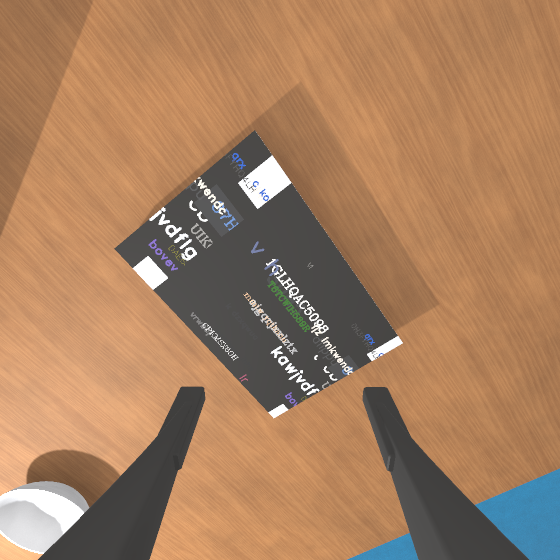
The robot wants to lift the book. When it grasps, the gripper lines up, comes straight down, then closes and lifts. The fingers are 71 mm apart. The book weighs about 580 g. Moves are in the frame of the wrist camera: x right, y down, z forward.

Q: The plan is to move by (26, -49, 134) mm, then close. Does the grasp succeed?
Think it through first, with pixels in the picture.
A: Open fingertips: (271, 282) and (350, 282)
Their height above the table: 6 mm
Way in: a finger hits the book at (355, 292).
Answer: No
